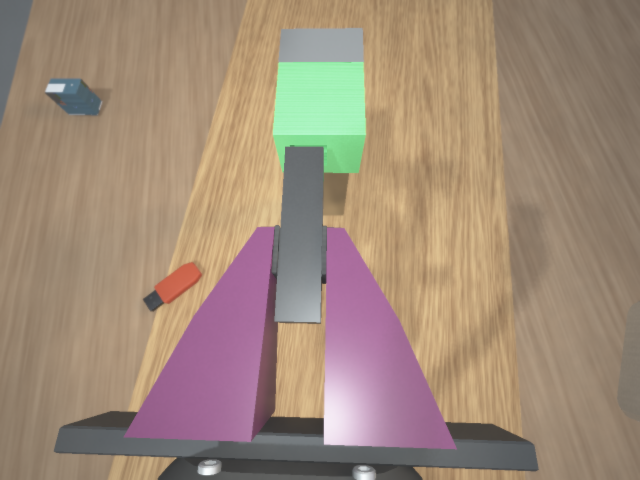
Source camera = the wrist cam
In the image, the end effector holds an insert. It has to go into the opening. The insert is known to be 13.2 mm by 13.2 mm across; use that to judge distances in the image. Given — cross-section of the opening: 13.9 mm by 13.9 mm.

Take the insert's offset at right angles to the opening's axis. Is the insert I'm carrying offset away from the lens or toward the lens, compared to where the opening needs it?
It's offset toward the lens.
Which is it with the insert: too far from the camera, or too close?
Too close to the camera, 8.0 mm.
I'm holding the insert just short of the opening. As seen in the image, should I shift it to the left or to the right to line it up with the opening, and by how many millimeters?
To the right, 1.3 mm
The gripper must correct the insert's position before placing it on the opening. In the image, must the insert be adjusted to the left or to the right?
To the right
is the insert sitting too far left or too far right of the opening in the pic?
too far left
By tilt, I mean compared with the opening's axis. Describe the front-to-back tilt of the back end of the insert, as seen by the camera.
Leaning away from the camera
